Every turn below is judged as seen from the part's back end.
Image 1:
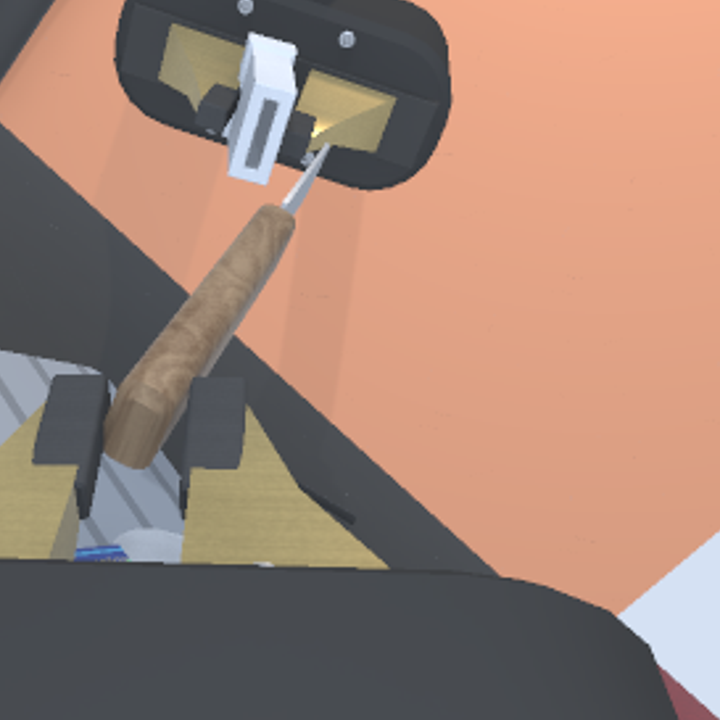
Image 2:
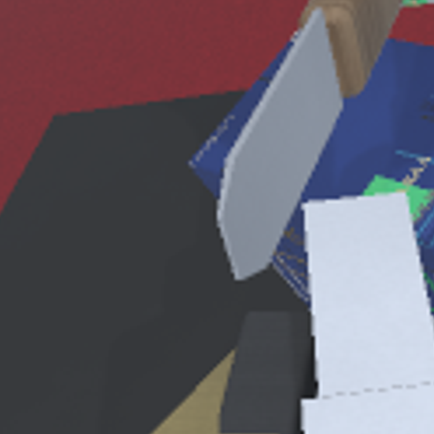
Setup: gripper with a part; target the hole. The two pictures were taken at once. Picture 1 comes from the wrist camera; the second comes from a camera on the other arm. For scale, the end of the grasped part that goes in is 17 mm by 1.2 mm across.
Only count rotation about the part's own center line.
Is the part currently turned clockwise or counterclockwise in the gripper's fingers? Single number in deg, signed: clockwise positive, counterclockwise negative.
+22

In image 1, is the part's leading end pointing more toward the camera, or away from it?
away
